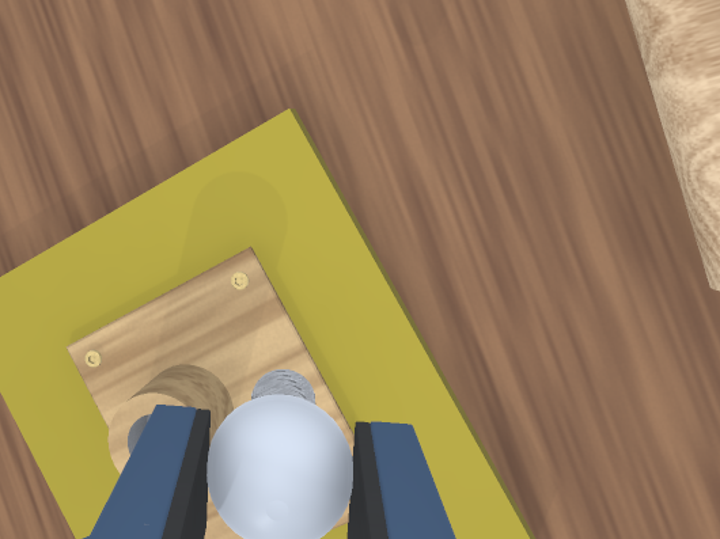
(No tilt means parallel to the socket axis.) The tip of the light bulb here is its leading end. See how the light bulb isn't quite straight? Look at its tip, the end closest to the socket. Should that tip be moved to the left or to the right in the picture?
Right
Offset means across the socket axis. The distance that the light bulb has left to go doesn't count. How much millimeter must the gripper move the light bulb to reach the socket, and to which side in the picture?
27.8 mm to the left
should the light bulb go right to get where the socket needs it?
no
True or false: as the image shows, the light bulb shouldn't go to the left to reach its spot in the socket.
False
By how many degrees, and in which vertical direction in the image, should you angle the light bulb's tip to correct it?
7° down
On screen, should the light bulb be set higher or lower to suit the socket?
lower
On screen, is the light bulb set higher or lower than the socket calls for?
higher
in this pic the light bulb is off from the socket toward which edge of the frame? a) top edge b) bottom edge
a
